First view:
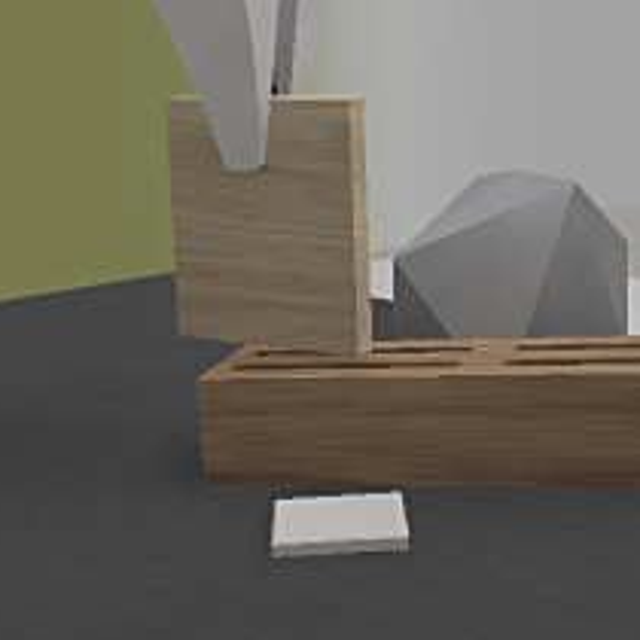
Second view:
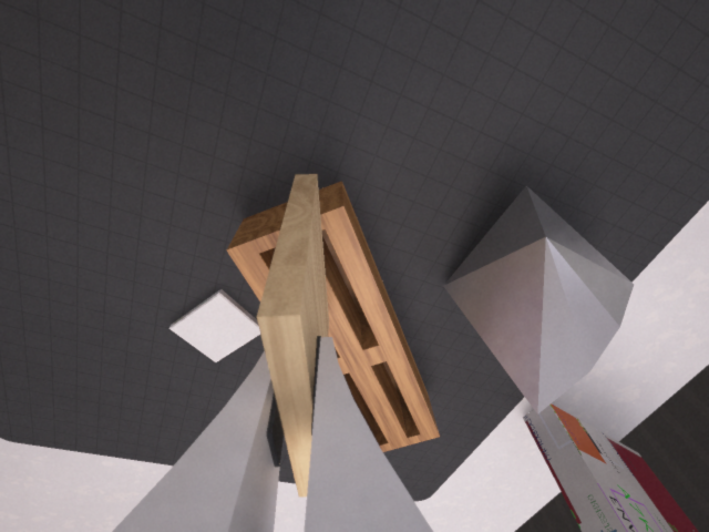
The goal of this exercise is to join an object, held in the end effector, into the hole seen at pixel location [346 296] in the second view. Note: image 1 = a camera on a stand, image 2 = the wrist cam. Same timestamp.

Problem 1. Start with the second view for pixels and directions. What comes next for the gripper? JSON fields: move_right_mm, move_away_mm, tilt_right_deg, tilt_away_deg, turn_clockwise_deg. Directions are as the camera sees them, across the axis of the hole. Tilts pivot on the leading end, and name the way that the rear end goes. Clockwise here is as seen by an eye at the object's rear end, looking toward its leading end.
{"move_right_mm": 11.6, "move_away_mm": 19.5, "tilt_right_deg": 0, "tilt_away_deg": -2, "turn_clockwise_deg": -19}
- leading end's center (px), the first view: (272,344)
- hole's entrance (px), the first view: (360,351)
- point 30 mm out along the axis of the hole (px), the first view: (352,236)
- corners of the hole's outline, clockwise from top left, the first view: (248,356), (256,350), (475,345), (470,351)
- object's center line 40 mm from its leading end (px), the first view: (265,192)
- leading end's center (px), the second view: (314,255)
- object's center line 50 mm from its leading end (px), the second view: (304,370)
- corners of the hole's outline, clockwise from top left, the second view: (305,236), (324,229), (378,345), (363,350)
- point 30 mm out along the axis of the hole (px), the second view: (349,352)
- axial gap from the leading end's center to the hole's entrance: 0.0029 m
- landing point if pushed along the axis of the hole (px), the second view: (314,251)
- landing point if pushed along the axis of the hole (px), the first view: (273,355)
